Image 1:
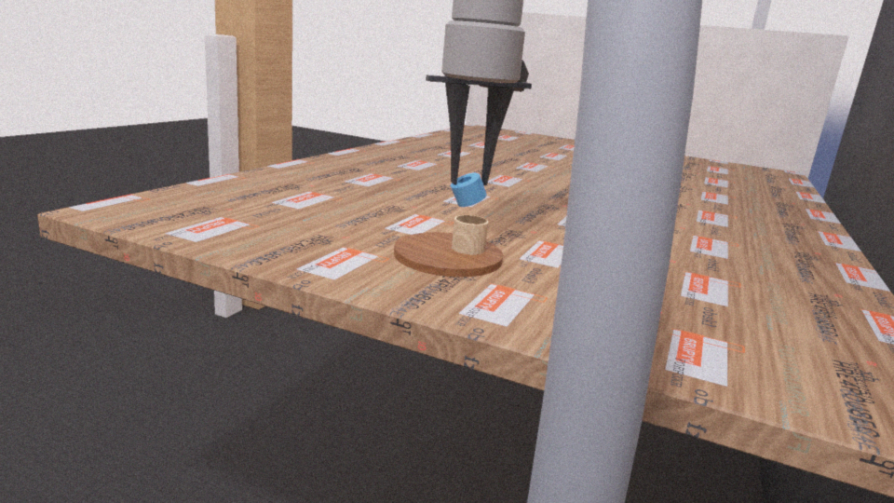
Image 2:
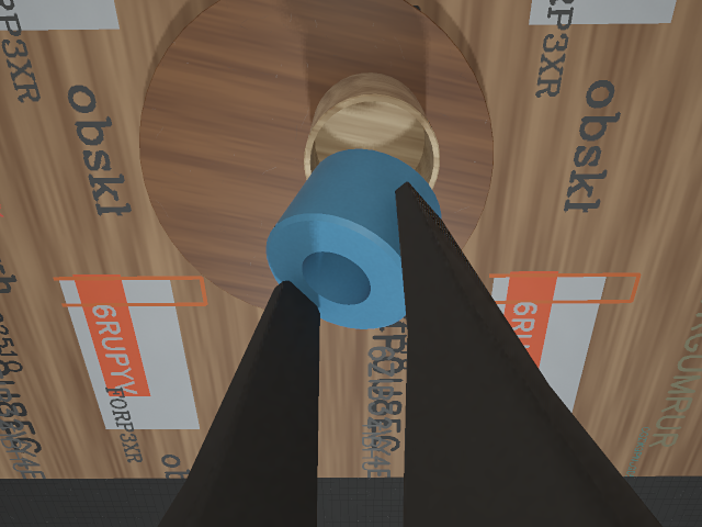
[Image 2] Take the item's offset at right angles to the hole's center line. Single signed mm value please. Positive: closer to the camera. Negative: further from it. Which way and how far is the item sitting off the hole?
-3

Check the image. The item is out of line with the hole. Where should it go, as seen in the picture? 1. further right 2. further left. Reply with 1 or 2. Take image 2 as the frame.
1

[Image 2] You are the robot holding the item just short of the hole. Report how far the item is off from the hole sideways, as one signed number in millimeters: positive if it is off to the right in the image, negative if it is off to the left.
-1 mm

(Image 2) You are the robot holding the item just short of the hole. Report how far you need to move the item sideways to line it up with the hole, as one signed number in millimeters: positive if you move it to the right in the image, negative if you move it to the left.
+1 mm

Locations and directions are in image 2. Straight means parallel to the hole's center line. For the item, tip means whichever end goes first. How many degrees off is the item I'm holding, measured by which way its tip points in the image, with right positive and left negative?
22.0°

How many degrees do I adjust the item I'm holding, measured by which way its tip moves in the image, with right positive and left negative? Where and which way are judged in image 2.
-22.0°

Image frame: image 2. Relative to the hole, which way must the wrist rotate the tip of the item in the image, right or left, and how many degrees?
Left, 22.0 degrees

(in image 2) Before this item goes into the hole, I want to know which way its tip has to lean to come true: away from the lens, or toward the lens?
Away from the lens

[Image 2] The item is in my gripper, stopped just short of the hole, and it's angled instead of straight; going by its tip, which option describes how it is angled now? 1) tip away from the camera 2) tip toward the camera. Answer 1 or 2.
2

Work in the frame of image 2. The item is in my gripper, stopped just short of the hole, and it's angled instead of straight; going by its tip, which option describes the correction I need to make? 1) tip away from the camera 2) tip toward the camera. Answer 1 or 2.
1
